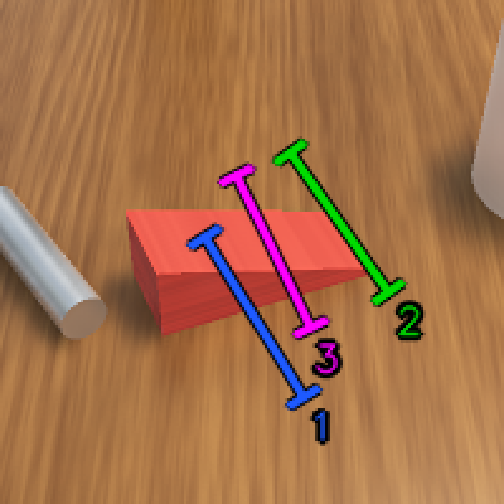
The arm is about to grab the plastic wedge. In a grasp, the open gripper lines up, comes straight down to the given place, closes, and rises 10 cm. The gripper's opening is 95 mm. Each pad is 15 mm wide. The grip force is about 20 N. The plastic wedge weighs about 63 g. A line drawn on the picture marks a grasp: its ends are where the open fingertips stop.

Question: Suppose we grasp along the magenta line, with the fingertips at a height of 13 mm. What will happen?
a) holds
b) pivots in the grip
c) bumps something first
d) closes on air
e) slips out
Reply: a
